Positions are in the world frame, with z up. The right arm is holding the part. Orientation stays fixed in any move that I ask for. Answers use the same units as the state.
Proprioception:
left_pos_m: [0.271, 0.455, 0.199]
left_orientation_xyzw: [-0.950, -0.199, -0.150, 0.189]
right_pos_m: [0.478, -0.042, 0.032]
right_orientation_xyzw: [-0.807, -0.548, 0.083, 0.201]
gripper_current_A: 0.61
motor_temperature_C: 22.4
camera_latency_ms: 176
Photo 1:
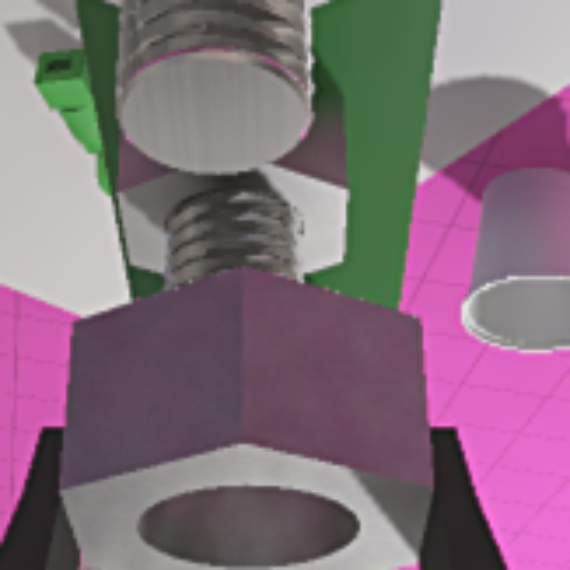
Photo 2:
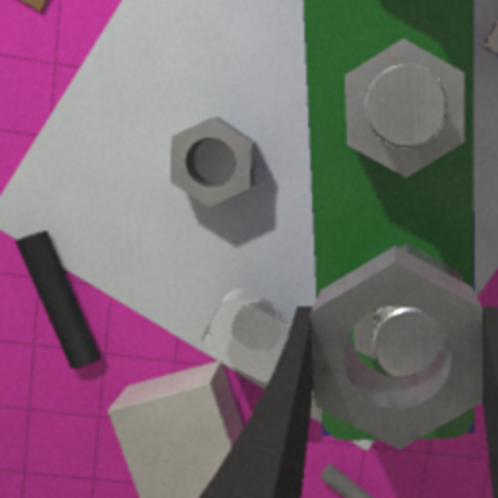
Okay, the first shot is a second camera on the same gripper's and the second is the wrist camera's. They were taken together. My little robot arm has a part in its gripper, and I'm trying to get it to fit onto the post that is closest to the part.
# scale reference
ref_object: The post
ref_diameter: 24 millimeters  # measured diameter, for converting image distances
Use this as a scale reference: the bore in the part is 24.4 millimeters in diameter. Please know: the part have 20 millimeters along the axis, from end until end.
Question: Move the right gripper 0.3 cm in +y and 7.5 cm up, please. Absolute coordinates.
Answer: [0.478, -0.039, 0.107]
